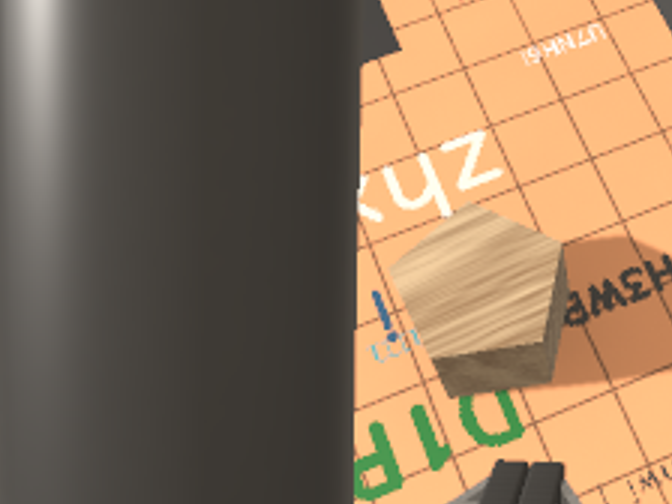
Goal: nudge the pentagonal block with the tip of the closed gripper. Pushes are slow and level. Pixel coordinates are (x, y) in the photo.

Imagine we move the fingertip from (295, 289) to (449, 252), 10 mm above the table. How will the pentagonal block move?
It slides, and turns clockwise by about 20° (seen from above).
